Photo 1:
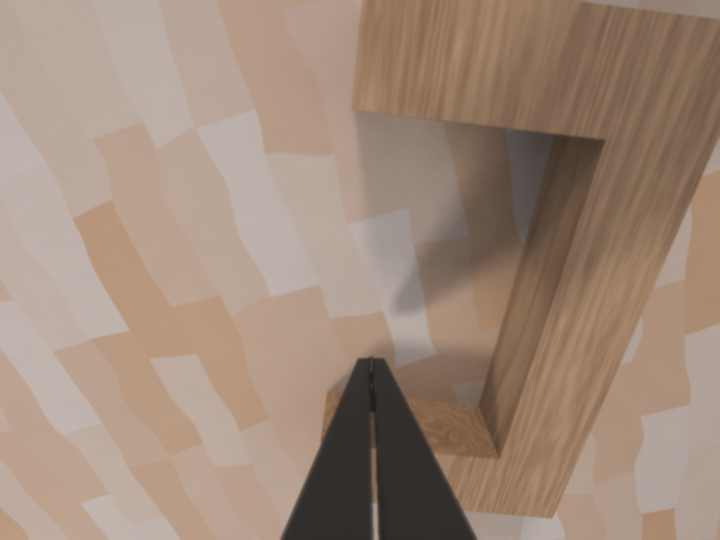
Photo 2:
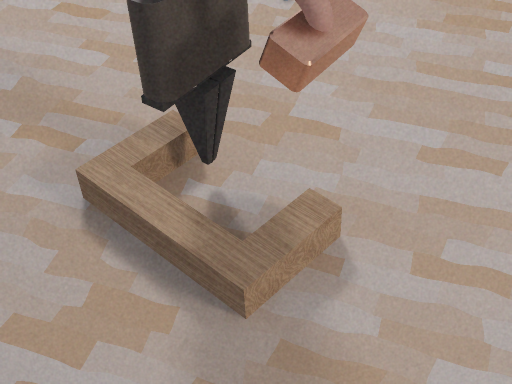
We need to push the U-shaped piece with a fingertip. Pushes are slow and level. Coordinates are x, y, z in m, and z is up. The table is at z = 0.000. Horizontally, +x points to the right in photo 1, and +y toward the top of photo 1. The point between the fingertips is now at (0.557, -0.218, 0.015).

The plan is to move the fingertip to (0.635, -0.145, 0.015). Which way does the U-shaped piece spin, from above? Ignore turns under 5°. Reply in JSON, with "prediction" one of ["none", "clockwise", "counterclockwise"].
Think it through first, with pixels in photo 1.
The push goes from (371, 363) to (670, 134).
In photo 1, it goes mostly right.
The center of mass is at (507, 304).
The push's line passes above the center of mass.
Pushing right, above the center of mass, turns it clockwise.
Answer: {"prediction": "clockwise"}

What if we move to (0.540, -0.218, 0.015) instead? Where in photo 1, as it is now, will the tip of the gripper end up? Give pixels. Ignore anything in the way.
(319, 363)
